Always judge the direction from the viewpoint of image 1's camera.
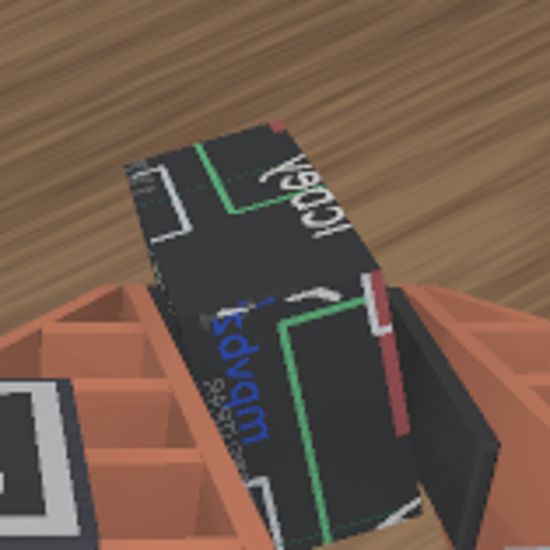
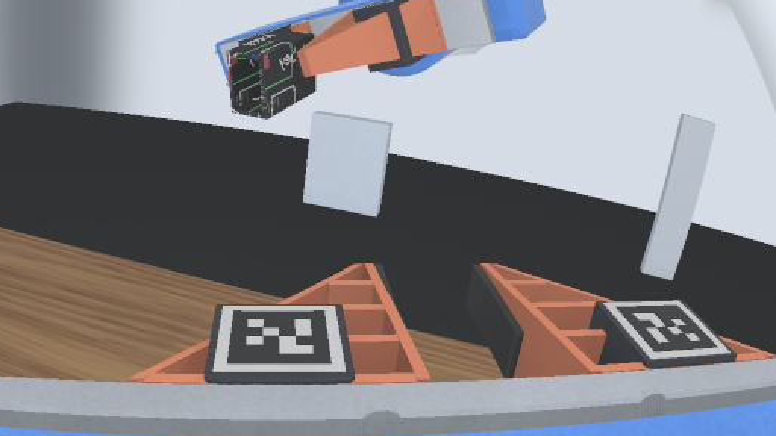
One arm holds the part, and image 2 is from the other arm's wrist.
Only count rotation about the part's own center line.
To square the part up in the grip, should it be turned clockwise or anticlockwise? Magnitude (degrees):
Clockwise, 18 degrees

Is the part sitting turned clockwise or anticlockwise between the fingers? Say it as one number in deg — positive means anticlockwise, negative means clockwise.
18
